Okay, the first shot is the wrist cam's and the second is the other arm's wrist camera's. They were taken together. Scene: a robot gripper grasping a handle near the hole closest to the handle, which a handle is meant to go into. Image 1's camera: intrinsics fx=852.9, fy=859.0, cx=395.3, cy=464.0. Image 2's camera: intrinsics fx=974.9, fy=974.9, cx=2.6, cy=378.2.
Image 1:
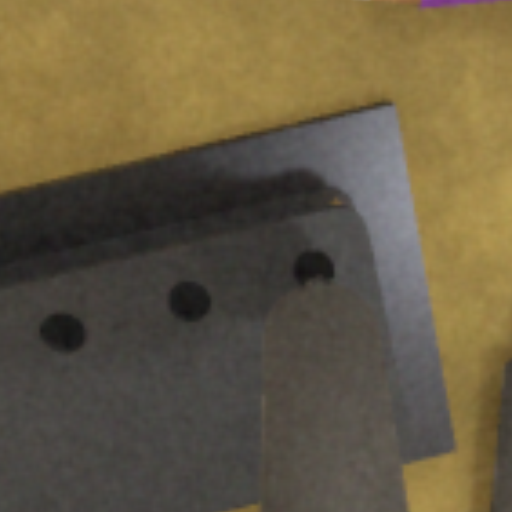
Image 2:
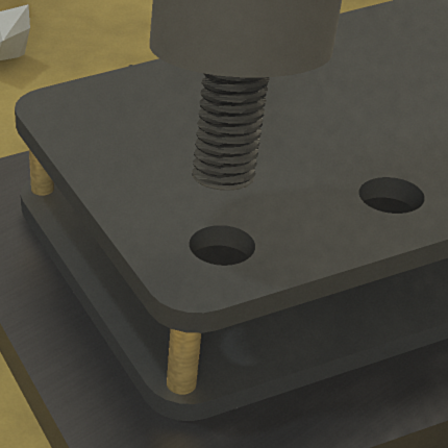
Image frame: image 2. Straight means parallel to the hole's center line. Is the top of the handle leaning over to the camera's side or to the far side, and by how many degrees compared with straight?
To the far side, 9.7 degrees.

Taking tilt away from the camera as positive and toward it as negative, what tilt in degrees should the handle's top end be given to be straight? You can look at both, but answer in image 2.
-9.7°

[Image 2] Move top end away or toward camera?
toward

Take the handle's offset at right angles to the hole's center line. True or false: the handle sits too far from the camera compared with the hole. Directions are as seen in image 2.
True

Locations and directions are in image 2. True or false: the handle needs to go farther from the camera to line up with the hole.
False

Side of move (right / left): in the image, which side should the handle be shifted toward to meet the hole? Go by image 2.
Right

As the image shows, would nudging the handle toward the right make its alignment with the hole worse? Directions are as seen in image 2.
No
